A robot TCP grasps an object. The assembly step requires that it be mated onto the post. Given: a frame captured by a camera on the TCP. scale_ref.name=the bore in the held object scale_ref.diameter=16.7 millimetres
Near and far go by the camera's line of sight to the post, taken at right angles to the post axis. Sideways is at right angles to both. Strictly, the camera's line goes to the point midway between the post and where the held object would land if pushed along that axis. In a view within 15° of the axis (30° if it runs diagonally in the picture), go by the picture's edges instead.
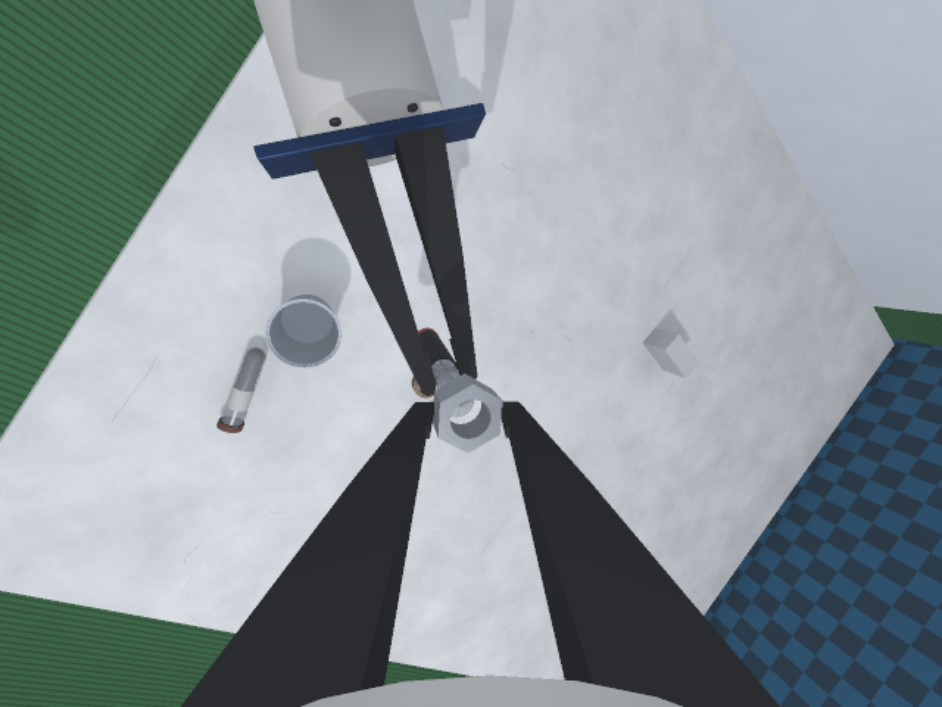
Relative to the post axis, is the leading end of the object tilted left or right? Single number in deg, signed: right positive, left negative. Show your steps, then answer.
Leading end at (462, 406)
10 mm back along its center line: (468, 415)
If it were straight, that would be at (467, 415)
The difference has a component of 0.8 px right
At about 2.47 px/mm, that's 0.8 / 2.47 = 0.3 mm
Its back end leans asin(0.3 / 10) = 2° that way, so its leading end points left
Final answer: -2

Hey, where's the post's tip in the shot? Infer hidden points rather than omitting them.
(457, 402)

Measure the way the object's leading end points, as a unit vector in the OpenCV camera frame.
[-0.24, -0.24, 0.94]

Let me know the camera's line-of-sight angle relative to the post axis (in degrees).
25

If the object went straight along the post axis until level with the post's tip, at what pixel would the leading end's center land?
(457, 396)
